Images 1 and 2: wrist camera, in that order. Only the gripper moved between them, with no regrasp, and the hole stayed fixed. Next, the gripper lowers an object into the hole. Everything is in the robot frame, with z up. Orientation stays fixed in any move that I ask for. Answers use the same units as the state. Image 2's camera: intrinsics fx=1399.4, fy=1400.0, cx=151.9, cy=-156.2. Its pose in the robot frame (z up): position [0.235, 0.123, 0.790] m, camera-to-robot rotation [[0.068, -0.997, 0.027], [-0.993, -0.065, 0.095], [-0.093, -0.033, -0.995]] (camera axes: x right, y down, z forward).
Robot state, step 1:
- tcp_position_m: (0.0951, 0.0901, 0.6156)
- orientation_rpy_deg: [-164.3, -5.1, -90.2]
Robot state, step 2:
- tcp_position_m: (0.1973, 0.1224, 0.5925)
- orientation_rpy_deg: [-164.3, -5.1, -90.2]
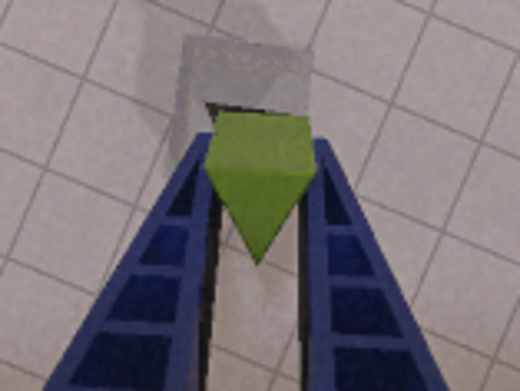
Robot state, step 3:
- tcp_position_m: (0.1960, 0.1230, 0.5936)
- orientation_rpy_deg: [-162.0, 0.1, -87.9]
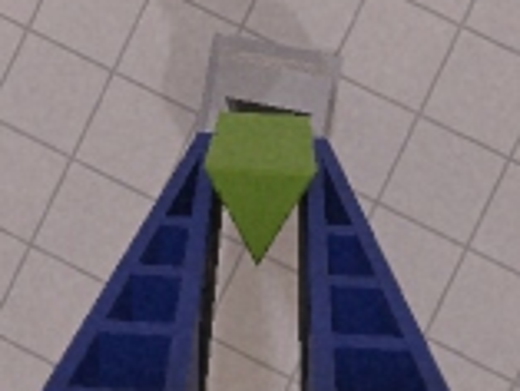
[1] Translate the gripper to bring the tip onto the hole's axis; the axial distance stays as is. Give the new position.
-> (0.1958, 0.1230, 0.5936)
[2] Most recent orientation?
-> [-162.0, 0.1, -87.9]
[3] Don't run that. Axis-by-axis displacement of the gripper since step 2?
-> (-0.0013, 0.0006, 0.0011)
